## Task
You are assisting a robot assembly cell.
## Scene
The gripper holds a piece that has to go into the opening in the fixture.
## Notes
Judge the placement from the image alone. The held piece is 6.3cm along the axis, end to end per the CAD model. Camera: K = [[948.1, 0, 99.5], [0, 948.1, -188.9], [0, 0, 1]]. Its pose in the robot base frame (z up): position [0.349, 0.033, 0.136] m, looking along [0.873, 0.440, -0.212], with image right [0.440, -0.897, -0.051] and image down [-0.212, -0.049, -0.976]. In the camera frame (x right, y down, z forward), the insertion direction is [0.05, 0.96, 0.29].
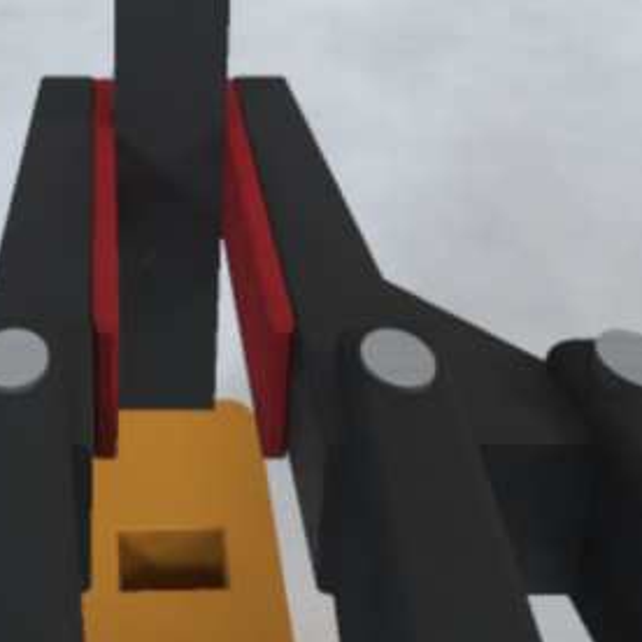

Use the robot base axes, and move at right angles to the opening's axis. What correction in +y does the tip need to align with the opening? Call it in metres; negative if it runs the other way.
-0.001
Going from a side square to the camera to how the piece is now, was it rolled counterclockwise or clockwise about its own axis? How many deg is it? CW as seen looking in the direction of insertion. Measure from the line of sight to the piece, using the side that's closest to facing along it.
counterclockwise, 5°
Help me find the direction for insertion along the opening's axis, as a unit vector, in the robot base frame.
[0.07, 0.03, -1.00]
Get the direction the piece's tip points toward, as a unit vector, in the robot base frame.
[0.02, 0.06, -1.00]
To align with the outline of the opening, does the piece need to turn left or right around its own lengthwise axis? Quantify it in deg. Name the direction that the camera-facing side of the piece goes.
left, 1°
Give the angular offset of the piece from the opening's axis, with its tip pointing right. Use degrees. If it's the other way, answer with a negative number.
-3
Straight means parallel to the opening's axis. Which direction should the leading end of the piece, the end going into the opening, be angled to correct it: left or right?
right
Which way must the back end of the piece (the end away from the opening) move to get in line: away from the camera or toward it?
Toward it
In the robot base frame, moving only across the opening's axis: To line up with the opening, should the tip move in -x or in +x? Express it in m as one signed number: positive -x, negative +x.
0.002
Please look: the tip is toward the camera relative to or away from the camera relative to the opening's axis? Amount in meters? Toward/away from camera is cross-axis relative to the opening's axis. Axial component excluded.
away, 0.002 m
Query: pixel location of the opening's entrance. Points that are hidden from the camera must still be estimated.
[170, 557]
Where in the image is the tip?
[162, 390]
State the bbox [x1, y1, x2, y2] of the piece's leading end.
[112, 371, 215, 410]
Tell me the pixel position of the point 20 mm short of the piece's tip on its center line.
[165, 229]
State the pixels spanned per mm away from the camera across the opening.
9.4
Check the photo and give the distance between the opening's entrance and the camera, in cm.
13.4 cm
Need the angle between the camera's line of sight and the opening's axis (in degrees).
35°
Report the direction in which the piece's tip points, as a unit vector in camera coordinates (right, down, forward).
[0.00, 0.97, 0.25]
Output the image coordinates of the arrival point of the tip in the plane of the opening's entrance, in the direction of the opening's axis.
[168, 541]
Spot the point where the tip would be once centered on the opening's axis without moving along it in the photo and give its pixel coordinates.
[164, 405]
